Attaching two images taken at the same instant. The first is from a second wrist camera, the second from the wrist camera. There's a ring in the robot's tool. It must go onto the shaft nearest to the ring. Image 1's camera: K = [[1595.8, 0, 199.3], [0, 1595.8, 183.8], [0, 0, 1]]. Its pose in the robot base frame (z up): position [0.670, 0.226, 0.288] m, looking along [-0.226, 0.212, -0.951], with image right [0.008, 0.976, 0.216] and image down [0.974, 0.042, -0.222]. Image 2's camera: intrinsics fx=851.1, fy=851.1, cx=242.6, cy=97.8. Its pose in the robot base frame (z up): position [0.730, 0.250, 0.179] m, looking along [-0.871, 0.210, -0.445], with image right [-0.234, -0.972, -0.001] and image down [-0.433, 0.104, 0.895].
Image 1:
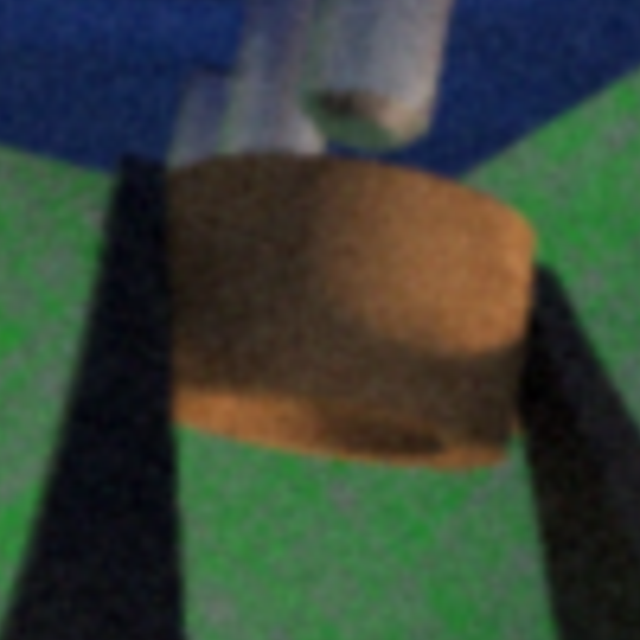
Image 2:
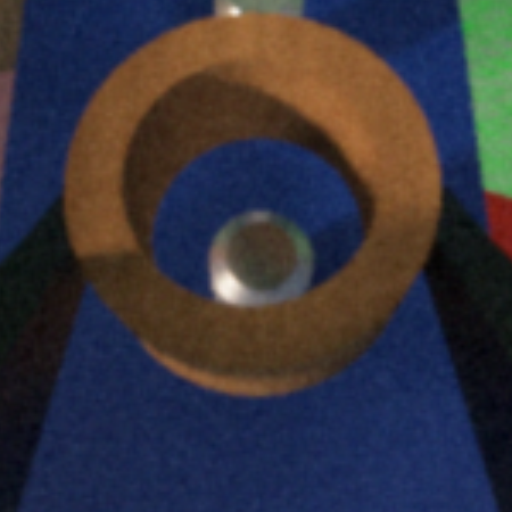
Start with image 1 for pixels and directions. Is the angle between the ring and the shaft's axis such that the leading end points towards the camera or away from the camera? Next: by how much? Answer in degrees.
Away, 1 degree
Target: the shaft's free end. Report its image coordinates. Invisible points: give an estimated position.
(357, 133)
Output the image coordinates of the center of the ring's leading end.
(346, 214)
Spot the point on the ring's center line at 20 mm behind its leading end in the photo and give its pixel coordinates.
(313, 428)
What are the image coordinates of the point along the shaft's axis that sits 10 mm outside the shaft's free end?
(337, 235)
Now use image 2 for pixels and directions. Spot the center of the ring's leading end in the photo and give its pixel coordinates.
(257, 235)
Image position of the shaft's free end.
(261, 255)
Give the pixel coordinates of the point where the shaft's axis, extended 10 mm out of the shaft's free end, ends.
(261, 230)
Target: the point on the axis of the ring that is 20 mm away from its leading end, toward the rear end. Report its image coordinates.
(250, 174)
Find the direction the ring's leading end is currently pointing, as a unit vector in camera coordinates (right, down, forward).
[0.05, 0.42, 0.90]
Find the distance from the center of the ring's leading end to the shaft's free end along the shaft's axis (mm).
7.8 mm
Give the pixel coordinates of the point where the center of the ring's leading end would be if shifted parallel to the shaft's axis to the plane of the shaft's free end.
(257, 255)
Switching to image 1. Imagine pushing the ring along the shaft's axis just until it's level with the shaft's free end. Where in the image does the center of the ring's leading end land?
(362, 135)
